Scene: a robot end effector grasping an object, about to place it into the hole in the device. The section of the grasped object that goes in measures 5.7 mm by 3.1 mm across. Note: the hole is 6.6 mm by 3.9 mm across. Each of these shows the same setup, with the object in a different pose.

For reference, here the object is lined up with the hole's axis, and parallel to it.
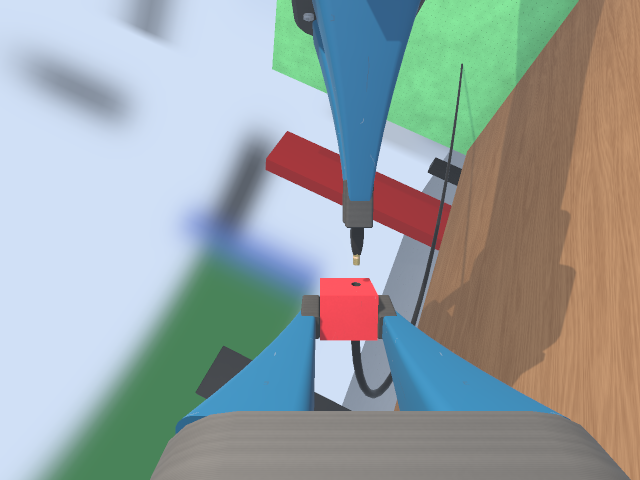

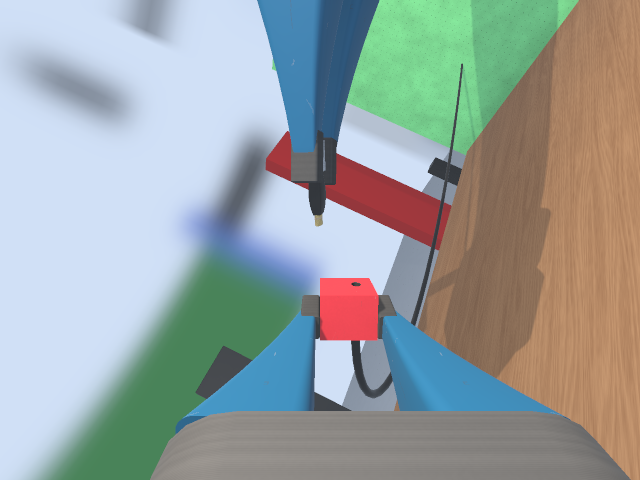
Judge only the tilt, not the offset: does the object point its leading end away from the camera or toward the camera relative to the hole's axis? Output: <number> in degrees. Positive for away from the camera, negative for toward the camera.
10
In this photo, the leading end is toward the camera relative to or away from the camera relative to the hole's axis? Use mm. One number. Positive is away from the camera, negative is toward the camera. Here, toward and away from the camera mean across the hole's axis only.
-2.1
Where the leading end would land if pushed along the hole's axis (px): (319, 284)

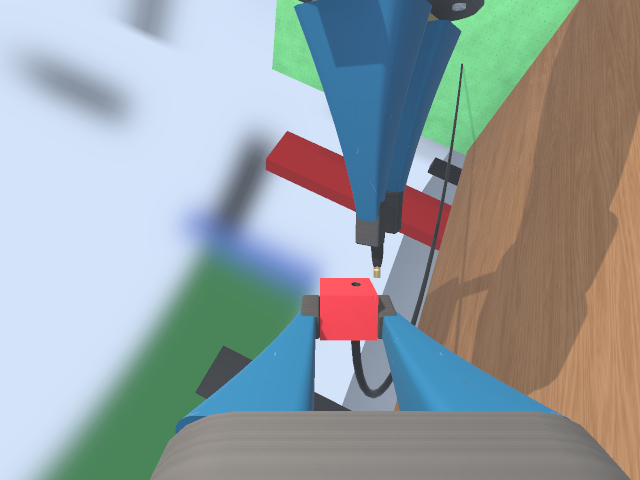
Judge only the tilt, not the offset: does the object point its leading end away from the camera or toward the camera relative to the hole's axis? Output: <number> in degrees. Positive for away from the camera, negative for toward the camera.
-12
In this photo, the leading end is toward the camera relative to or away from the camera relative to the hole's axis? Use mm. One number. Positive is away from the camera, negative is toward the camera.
1.5
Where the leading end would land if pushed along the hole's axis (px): (376, 284)

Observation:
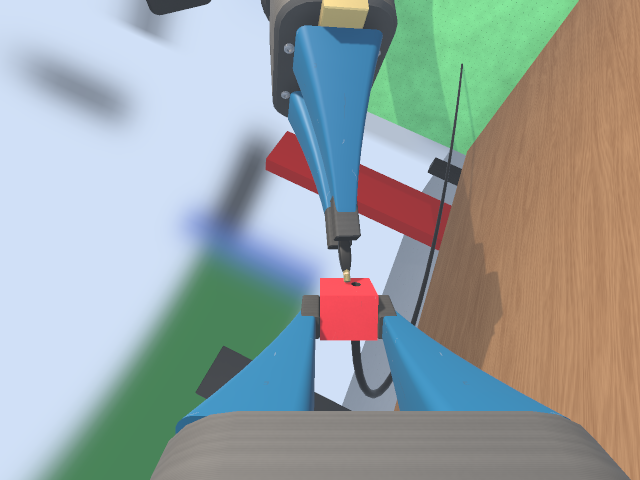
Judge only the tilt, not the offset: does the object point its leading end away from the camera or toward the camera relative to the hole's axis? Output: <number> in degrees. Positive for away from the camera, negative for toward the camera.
-23
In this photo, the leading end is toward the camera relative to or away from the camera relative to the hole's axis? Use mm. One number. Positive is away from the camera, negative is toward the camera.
-0.5
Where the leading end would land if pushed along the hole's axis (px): (347, 284)

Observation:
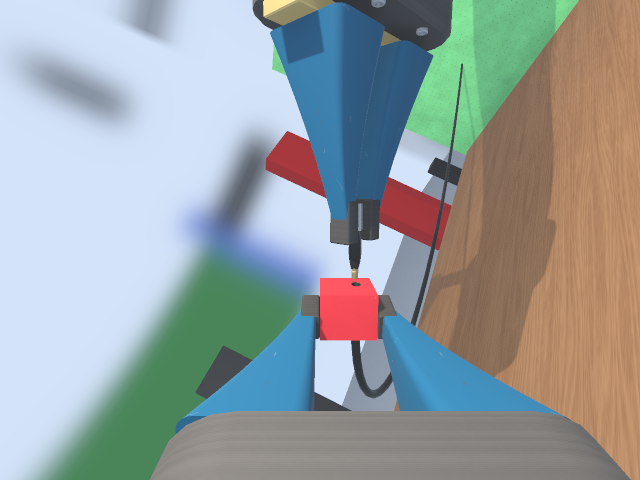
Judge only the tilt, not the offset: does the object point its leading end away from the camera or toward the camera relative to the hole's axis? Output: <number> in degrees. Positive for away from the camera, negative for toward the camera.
-2
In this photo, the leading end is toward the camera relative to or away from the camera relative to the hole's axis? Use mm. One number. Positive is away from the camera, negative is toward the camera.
10.1
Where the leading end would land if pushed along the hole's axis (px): (354, 278)

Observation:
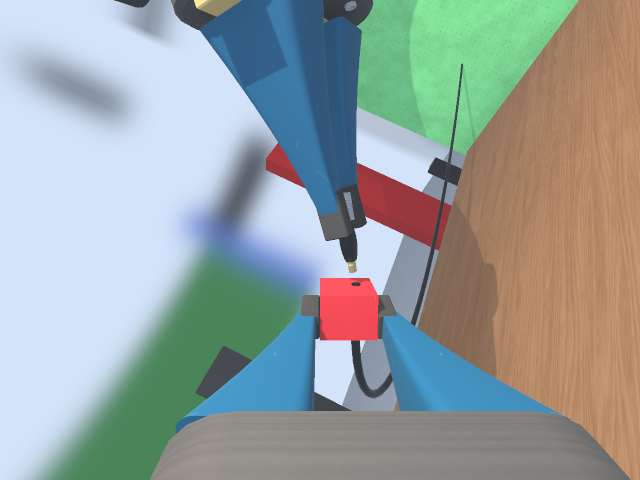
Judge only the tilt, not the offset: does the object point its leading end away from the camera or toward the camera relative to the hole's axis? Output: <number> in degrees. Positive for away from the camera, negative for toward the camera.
-4
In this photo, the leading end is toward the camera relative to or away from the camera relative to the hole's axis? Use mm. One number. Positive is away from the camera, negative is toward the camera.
-0.7
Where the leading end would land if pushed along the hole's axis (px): (352, 284)

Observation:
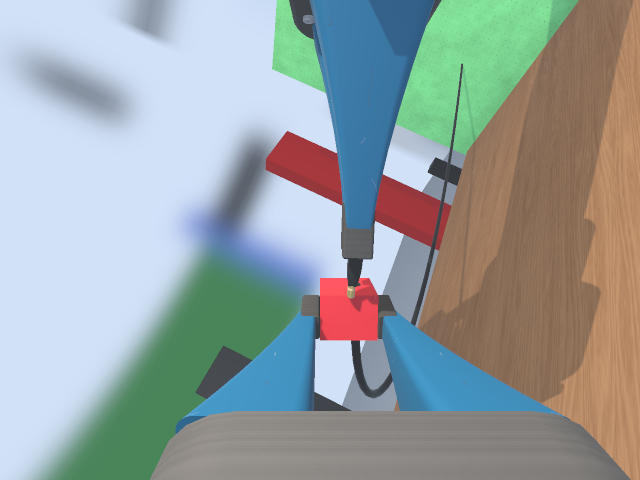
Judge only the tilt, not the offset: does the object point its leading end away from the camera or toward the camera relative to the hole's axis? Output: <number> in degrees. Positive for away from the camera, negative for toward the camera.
0
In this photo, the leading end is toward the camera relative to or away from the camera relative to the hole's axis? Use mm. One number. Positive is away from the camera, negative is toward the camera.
-18.5
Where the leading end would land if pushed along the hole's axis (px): (350, 296)
